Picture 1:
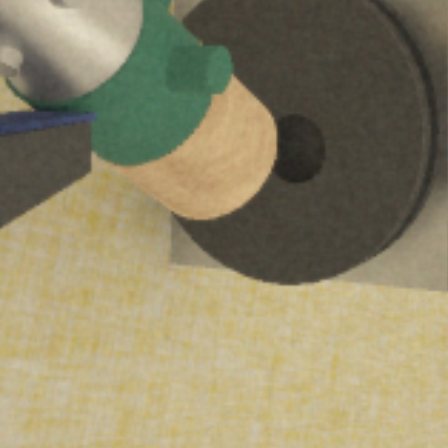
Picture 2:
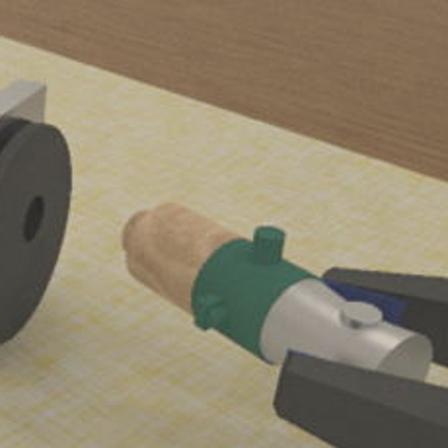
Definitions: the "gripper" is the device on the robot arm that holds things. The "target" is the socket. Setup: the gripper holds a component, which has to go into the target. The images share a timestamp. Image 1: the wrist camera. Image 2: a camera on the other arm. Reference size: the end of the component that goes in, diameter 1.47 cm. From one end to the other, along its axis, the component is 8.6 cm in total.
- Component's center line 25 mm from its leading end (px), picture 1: [172, 118]
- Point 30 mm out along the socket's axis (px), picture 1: [221, 168]
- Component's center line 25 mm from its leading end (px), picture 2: [201, 267]
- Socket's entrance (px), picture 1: [294, 149]
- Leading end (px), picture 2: [139, 231]
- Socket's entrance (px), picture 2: [34, 219]
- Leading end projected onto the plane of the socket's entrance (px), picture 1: [314, 149]
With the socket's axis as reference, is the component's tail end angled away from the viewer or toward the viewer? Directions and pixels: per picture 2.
Toward
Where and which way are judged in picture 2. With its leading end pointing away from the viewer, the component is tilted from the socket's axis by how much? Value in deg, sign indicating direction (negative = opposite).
27
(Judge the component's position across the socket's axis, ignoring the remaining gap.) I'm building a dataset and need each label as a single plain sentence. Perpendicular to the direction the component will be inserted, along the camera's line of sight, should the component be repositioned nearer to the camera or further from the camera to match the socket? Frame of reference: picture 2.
It should be repositioned further from the camera.
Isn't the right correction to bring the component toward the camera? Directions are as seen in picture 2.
No
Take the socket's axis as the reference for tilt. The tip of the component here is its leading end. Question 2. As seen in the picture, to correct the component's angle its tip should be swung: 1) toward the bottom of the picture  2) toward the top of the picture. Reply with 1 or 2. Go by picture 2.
1
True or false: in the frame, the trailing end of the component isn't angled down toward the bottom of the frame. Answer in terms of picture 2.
False
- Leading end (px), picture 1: [234, 171]
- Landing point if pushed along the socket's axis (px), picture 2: [34, 204]
